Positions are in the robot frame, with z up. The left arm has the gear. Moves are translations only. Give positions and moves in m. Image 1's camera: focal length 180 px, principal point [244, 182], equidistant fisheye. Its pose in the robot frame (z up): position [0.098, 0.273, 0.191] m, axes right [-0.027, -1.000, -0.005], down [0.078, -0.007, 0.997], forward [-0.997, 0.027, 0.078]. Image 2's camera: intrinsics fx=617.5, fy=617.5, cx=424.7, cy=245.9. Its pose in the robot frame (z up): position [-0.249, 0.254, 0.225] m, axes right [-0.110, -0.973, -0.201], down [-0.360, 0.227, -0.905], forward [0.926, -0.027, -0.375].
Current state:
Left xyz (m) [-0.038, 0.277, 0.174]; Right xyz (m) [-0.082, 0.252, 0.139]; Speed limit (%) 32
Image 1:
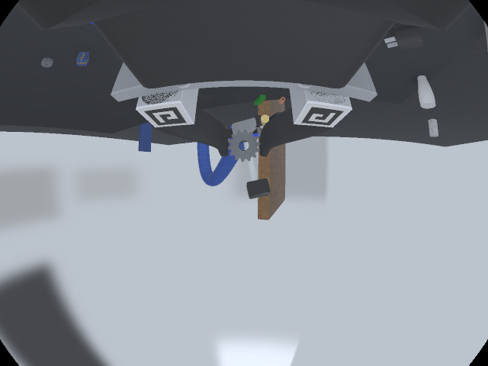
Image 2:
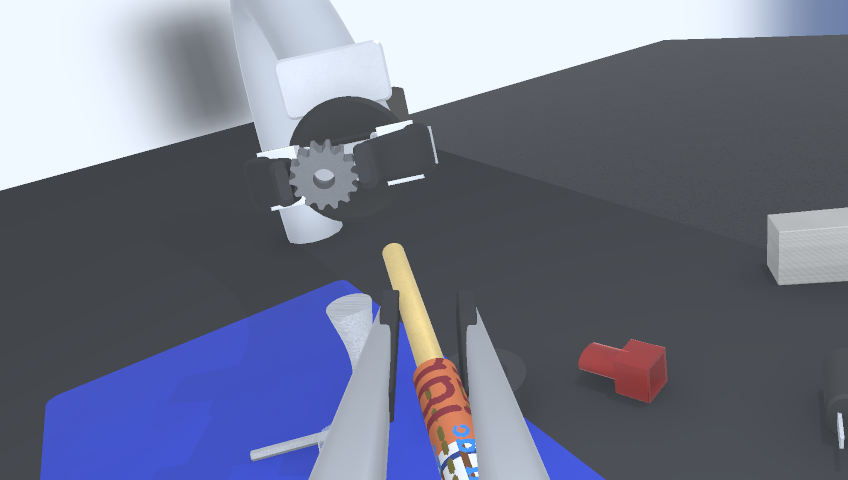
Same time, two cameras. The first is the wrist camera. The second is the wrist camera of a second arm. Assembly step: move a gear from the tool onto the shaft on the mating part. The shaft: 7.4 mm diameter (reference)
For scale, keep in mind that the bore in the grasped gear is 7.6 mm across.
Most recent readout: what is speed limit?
32%
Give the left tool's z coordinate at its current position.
0.174 m
